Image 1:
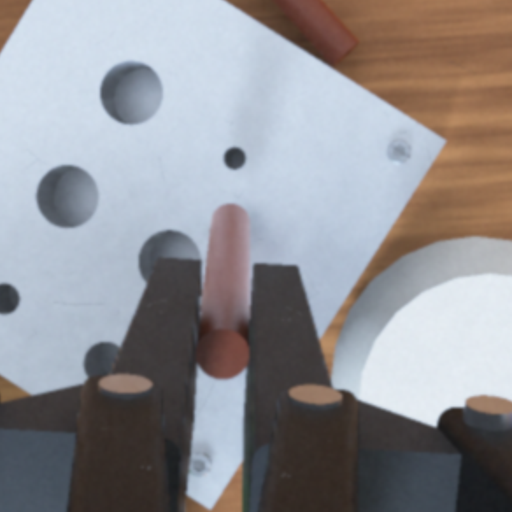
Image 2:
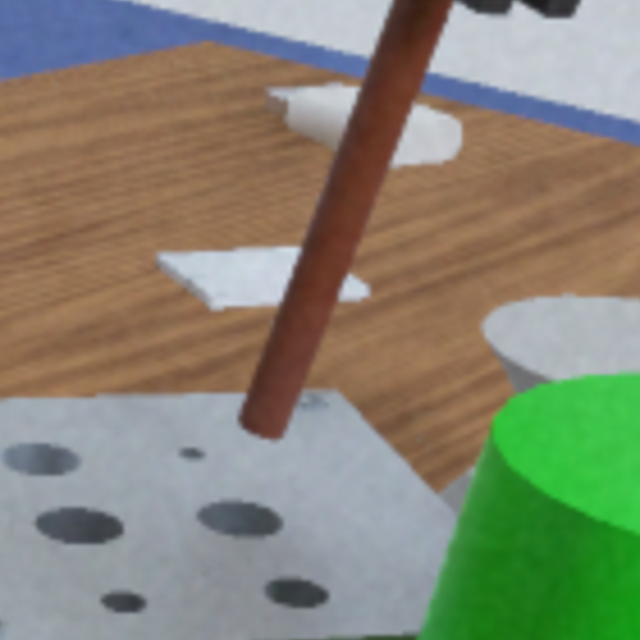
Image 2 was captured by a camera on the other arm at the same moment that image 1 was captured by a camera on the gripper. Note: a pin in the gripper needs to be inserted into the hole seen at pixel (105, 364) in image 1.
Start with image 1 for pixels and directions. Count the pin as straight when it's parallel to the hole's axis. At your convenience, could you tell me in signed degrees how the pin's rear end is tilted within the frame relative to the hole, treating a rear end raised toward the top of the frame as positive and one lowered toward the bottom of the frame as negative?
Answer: -13°
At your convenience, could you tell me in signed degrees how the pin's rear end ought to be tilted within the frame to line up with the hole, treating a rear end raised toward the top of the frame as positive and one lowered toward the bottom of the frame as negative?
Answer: +13°
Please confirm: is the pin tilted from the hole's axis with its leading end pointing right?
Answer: no
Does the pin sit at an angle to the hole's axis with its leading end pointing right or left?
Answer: left
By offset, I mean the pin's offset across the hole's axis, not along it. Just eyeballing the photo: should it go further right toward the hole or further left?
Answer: It should go further left.
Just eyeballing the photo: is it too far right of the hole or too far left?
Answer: It's too far right.
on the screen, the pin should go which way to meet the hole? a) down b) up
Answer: a
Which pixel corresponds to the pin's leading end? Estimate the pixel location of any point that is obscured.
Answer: (230, 222)
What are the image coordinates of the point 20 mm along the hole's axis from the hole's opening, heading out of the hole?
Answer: (81, 378)
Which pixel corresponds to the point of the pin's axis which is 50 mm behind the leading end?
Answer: (224, 317)
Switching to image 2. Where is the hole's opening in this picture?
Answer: (295, 593)
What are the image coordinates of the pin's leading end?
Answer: (261, 426)
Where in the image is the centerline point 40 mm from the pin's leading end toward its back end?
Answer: (387, 95)
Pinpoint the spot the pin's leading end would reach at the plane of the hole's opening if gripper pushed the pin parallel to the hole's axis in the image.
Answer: (254, 480)
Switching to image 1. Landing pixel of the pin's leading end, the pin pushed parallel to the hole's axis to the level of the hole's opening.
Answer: (234, 222)
